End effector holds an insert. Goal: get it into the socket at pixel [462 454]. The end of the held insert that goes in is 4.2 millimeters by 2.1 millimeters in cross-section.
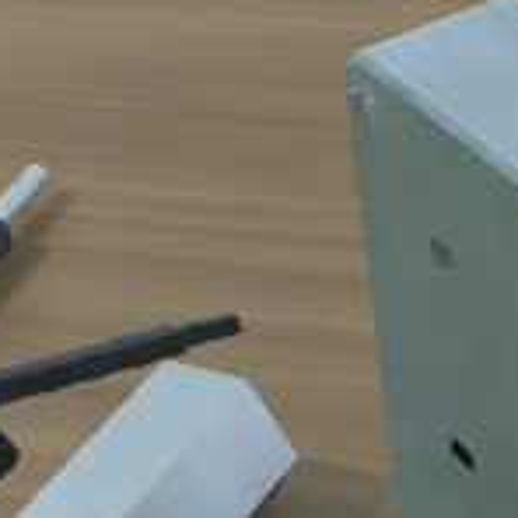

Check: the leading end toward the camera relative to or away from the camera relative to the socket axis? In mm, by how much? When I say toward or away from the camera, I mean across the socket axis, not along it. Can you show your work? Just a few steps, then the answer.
Leading end at (236,322), socket at (462,454)
Gap along the axis ≈ 11.6 mm
Pushed straight in, it lands at (321,286)
Its miss has a component of 61.7 px away from the camera
Scale that way ≈ 3.21 px/mm
Offset = 61.7 / 3.21 = 19.2 mm
Answer: Away, 19.2 mm
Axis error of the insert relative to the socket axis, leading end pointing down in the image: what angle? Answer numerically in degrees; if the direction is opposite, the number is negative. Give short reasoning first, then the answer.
Leading end at (236,322)
20 mm back along its center line: (72,367)
If it were straight, that would be at (84,385)
The difference has a component of 22.5 px up in the image
At about 8.74 px/mm, that's 22.5 / 8.74 = 2.6 mm
Its rear end leans asin(2.6 / 20) = 7° that way, so its leading end points down in the image
Answer: 7
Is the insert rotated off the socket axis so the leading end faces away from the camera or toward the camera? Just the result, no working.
Toward
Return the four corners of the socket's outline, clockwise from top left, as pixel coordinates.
(450,435), (472,455), (474,473), (452,453)
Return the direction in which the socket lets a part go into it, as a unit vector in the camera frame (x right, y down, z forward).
[0.83, -0.39, 0.40]
